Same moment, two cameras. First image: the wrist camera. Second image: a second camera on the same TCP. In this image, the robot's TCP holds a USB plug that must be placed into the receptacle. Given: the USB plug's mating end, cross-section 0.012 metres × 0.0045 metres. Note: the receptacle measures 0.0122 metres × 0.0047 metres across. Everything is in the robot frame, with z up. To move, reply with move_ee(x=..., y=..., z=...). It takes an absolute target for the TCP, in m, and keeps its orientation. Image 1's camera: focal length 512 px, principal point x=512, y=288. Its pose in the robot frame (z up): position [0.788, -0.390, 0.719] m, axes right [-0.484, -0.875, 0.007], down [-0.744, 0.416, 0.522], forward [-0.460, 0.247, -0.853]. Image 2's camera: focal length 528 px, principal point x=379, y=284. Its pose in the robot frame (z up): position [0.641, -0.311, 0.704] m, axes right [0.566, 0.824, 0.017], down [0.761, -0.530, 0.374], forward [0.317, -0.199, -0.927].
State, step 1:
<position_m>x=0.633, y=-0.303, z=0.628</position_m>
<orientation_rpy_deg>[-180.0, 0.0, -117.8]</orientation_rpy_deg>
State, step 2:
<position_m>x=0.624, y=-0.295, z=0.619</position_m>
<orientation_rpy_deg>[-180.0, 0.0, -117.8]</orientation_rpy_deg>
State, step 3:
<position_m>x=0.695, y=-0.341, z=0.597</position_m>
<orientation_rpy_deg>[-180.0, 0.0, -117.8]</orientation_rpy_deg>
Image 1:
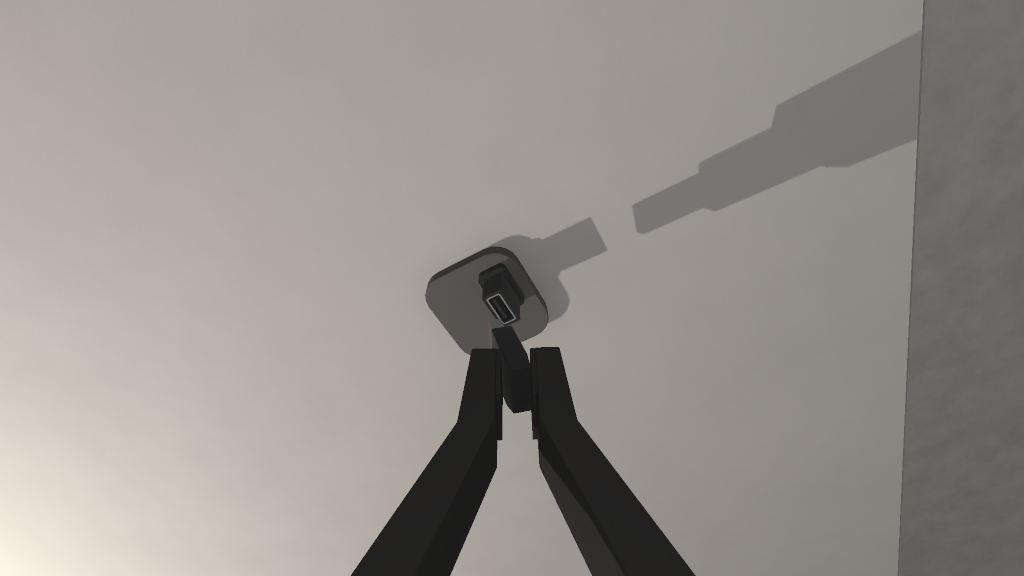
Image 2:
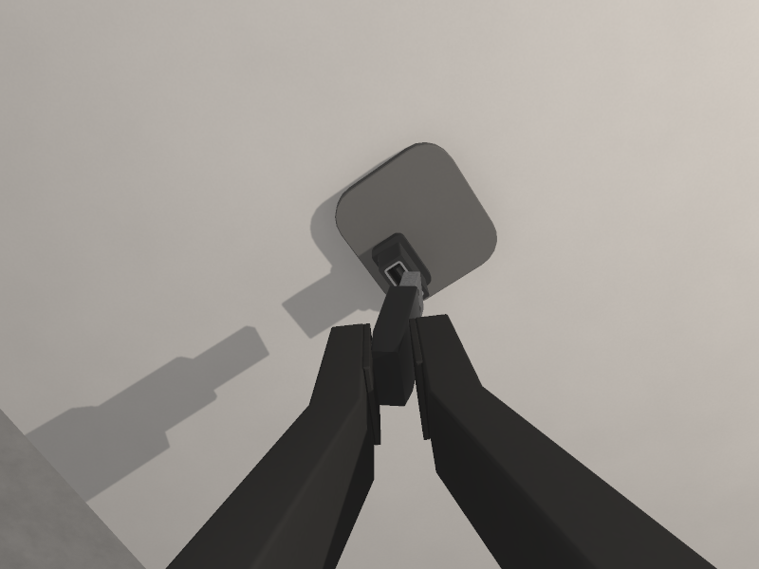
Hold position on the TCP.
move_ee(x=0.695, y=-0.341, z=0.597)
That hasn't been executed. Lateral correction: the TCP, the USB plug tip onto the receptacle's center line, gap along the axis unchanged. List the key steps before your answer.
Now at x=0.695, y=-0.341, z=0.597
Move by x=0.001, y=-0.003, z=0.000
x: 0.695 + 0.001 = 0.696
y: -0.341 - 0.003 = -0.344
z: 0.597 + 0.000 = 0.597
So: move_ee(x=0.696, y=-0.344, z=0.597)
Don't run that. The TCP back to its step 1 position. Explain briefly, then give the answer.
Now at x=0.695, y=-0.341, z=0.597
Move by x=-0.062, y=0.038, z=0.031
x: 0.695 - 0.062 = 0.633
y: -0.341 + 0.038 = -0.303
z: 0.597 + 0.031 = 0.628
So: move_ee(x=0.633, y=-0.303, z=0.628)
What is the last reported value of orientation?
[-180.0, 0.0, -117.8]
